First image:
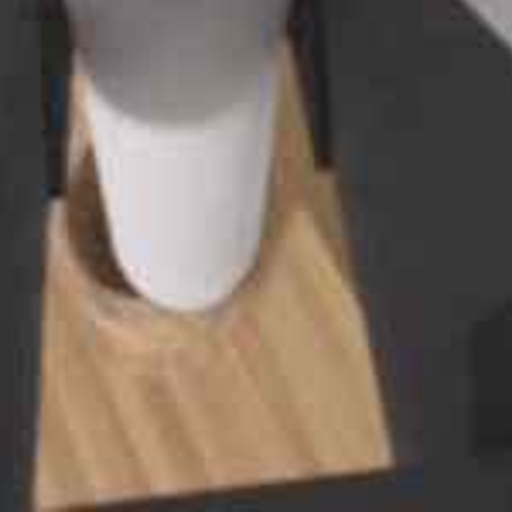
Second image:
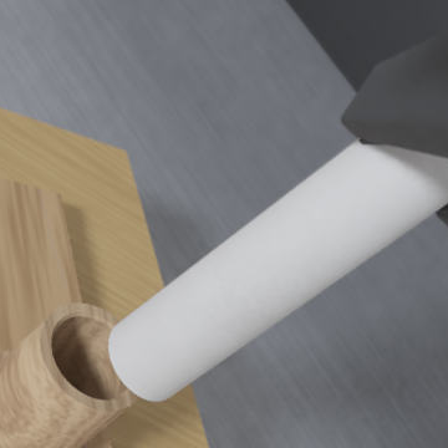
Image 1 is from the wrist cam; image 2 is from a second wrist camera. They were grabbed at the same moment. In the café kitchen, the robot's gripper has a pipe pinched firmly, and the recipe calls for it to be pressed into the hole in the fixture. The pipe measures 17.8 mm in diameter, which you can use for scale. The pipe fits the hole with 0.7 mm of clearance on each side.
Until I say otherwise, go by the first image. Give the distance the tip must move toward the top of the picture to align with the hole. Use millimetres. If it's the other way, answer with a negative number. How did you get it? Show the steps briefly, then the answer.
Tip at [186, 214], hole at [142, 199]
Gap along the axis ≈ 9.4 mm
Pushed straight in, it lands at [192, 233]
Its miss has a component of 34.8 px toward the bottom of the picture
Scale that way ≈ 9.69 px/mm
Offset = 34.8 / 9.69 = 3.6 mm
=> +3.6

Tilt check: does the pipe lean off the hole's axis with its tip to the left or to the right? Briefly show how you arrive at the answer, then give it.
Tip at [186, 214]
50 mm back along its center line: [181, 81]
If it were straight, that would be at [139, 86]
The difference has a component of 41.5 px to the right
At about 10.7 px/mm, that's 41.5 / 10.7 = 3.9 mm
Its rear end leans asin(3.9 / 50) = 4° that way, so its tip points to the left
=> left
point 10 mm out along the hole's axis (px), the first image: [134, 178]
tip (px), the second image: [144, 359]
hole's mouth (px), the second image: [95, 354]
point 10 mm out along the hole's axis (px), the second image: [125, 328]
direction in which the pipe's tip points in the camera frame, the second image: [-0.75, 0.58, 0.32]
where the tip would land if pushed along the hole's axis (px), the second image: [116, 384]

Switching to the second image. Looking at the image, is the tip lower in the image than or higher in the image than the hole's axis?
lower
